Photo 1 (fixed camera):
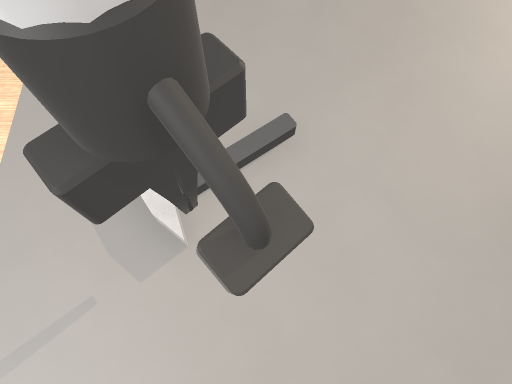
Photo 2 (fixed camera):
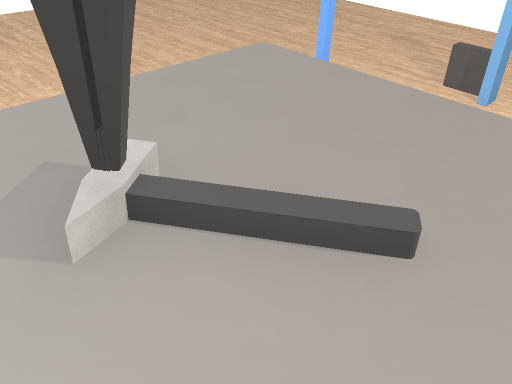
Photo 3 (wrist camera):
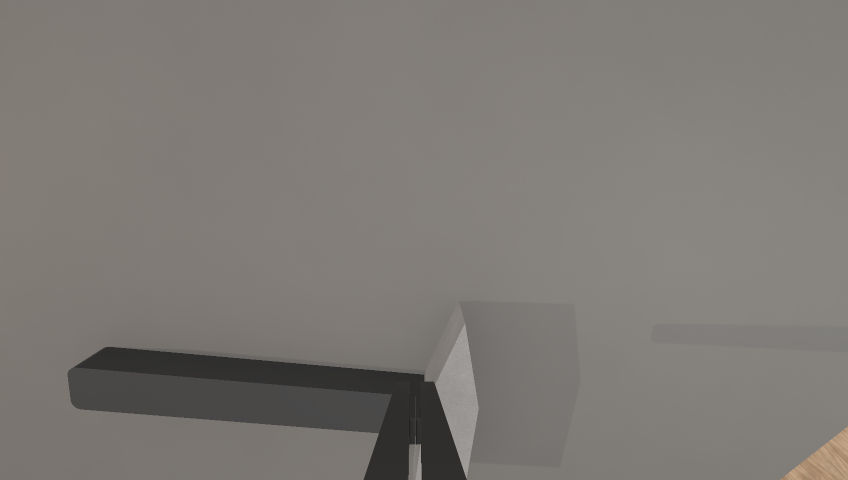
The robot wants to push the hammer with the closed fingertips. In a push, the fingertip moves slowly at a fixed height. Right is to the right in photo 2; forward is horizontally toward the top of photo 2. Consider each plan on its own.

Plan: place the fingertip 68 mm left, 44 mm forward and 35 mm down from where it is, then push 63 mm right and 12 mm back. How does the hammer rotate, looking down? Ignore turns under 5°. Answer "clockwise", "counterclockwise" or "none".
counterclockwise

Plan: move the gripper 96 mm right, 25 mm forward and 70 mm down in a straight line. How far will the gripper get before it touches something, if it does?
About 61 mm

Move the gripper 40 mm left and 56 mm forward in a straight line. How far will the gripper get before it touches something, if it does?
All the way

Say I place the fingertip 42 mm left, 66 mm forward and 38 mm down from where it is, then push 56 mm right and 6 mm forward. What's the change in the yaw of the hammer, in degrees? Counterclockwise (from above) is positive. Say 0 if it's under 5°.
-41

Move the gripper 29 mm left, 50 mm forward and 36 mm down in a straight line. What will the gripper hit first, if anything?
The hammer

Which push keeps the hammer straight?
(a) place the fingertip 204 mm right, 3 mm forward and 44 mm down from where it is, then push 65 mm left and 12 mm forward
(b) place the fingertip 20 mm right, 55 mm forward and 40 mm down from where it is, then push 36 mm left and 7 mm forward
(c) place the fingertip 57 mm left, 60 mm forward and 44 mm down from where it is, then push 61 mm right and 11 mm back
(a)

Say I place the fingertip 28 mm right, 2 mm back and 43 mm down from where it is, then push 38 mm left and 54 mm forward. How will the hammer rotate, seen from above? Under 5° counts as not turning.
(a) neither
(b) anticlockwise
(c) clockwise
b

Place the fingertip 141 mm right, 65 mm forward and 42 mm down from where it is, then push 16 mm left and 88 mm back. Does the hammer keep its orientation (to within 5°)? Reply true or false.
false

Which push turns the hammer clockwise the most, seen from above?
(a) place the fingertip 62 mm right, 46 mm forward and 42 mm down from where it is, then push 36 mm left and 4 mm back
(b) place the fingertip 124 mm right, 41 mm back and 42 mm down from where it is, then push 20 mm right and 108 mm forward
(a)

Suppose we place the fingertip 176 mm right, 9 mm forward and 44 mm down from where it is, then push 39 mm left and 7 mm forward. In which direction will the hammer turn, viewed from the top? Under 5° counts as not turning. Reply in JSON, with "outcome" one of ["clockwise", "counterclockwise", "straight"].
{"outcome": "straight"}

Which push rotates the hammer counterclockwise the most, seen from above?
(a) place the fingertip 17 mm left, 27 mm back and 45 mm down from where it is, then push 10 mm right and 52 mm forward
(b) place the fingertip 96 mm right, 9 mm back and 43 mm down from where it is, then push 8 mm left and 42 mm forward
(b)
